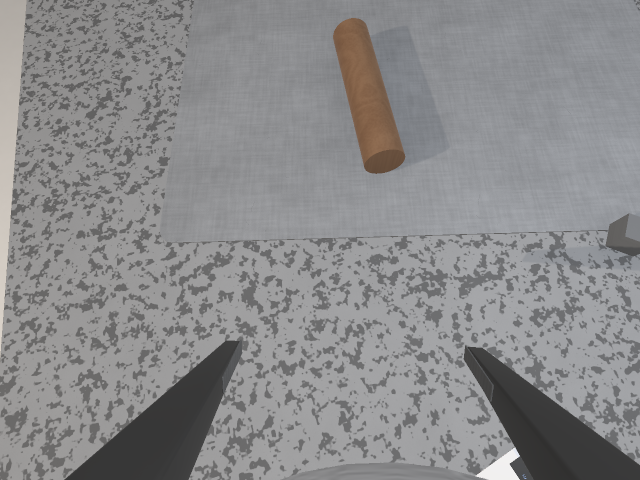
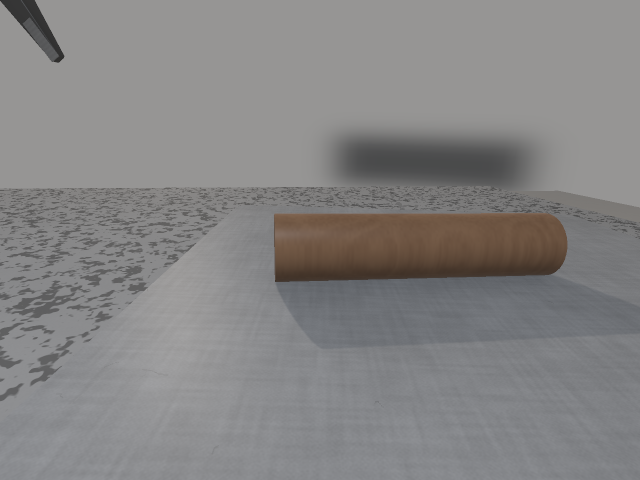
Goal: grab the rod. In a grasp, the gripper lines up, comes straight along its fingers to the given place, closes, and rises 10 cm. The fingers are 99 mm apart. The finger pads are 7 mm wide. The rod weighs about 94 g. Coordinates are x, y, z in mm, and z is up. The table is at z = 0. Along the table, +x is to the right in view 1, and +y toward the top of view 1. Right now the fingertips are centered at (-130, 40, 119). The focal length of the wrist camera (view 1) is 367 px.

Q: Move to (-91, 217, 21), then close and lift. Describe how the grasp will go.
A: It's held firmly, and lifts cleanly.
